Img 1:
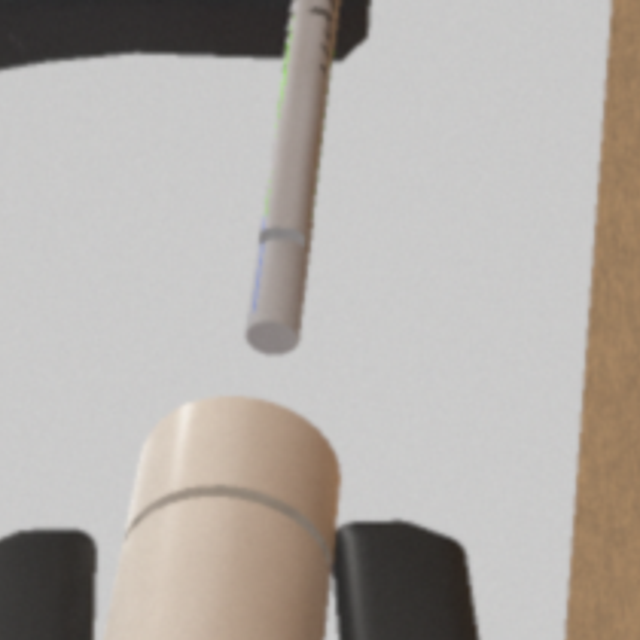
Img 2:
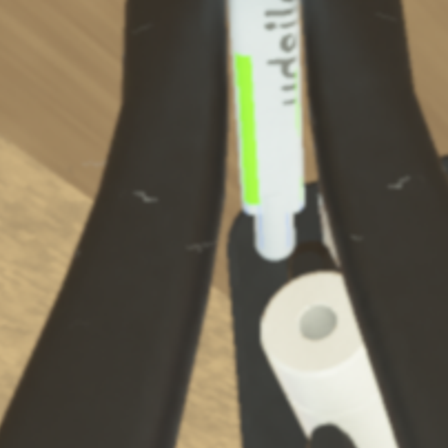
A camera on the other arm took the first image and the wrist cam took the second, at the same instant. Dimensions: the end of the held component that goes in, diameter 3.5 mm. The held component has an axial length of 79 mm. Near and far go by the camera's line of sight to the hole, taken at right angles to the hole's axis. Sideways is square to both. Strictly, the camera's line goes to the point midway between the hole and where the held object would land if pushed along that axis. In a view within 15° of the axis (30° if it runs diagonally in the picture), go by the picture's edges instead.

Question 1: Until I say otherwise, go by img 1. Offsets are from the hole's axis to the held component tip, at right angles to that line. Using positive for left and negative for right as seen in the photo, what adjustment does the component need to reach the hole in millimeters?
+0.7 mm
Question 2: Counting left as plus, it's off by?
-0.7 mm
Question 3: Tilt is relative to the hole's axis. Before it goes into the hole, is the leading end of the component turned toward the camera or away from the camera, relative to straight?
away
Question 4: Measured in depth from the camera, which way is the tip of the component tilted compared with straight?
Away from the camera
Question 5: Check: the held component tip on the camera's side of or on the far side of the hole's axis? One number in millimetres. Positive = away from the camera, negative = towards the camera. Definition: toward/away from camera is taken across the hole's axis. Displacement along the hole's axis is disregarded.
0.9
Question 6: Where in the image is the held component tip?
(271, 338)
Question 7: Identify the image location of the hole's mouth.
(241, 469)
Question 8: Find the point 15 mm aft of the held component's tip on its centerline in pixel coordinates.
(294, 168)
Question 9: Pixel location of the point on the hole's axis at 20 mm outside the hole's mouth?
(272, 267)
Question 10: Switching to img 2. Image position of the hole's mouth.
(317, 321)
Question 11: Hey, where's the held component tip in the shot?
(275, 244)
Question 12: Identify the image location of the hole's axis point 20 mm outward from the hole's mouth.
(268, 210)
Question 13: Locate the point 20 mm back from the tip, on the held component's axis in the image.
(268, 108)
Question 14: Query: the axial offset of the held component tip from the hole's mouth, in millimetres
13.7
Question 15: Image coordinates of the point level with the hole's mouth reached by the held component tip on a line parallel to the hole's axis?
(307, 318)
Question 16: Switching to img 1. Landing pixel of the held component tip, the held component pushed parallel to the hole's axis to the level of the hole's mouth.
(250, 481)
